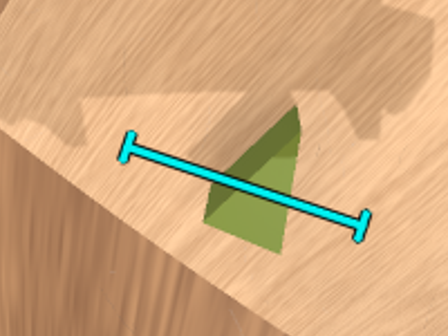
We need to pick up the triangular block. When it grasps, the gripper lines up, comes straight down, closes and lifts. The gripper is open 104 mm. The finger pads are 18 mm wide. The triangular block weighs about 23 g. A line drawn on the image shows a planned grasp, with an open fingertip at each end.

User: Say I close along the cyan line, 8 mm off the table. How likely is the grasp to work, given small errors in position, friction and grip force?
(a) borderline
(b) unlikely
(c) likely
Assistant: c
